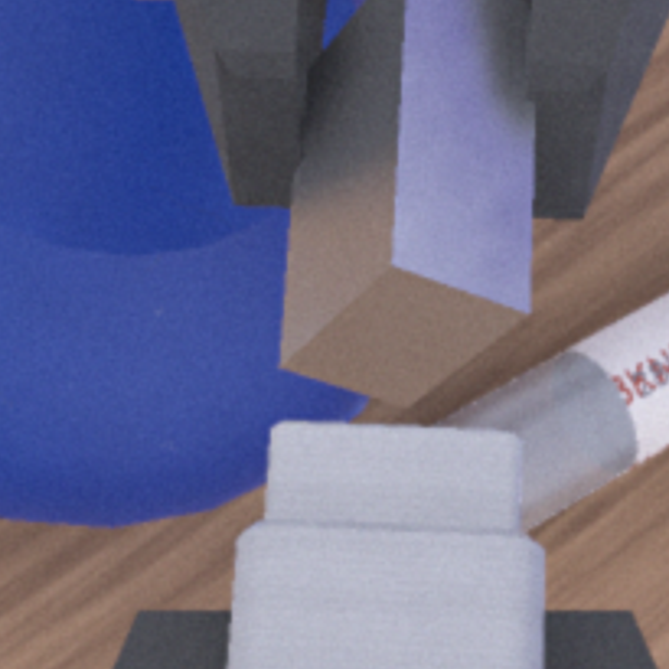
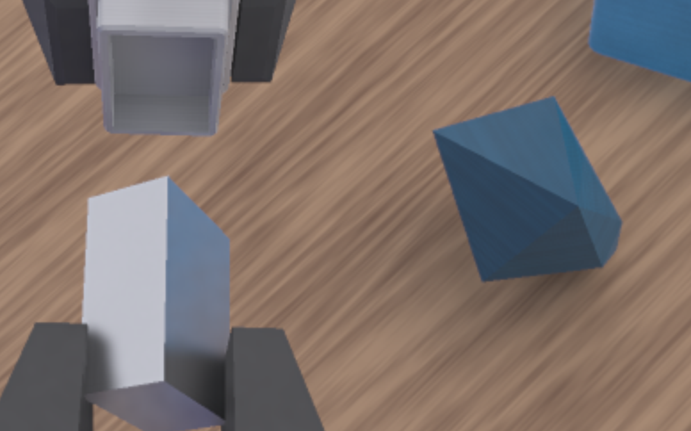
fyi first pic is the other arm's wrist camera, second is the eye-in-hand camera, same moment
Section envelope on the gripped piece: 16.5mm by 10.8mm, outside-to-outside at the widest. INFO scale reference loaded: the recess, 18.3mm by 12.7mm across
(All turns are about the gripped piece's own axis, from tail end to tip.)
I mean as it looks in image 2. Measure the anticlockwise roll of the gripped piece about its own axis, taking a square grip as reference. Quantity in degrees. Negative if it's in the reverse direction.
30

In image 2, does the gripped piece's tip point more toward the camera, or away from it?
away

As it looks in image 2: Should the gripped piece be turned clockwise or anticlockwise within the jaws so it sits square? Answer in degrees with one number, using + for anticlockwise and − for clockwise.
-30

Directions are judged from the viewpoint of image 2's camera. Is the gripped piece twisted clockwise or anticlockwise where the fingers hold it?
anticlockwise
